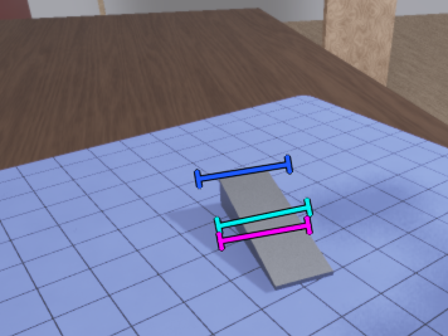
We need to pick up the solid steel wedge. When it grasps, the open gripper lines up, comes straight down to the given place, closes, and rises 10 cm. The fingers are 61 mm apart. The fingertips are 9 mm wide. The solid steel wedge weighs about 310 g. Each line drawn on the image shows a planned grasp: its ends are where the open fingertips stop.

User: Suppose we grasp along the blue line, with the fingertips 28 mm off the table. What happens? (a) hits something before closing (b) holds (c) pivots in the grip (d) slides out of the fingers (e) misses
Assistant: e
